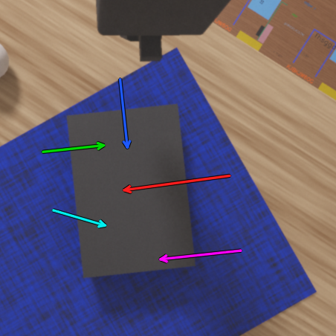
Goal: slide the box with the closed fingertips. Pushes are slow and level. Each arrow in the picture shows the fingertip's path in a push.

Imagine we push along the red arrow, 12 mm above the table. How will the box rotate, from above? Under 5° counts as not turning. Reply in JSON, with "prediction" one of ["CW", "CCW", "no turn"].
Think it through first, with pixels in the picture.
The push goes from [229, 175] to [124, 190].
In the picture, it goes mostly left.
The center of mass is at [131, 189].
The push's line passes through the center of mass.
Pushing left, through the center of mass, slides it with almost no turn.
Answer: {"prediction": "no turn"}
